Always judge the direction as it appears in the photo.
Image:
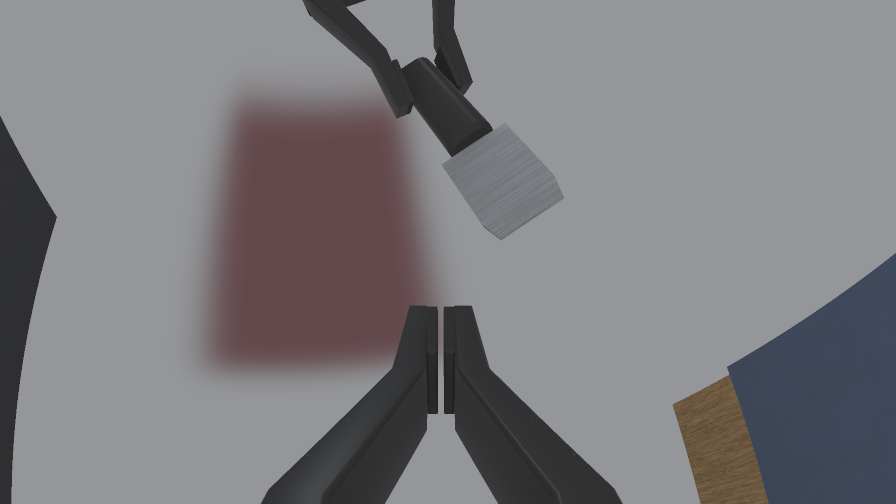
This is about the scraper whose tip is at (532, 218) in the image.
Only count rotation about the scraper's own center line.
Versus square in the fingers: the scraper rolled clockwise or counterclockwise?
counterclockwise
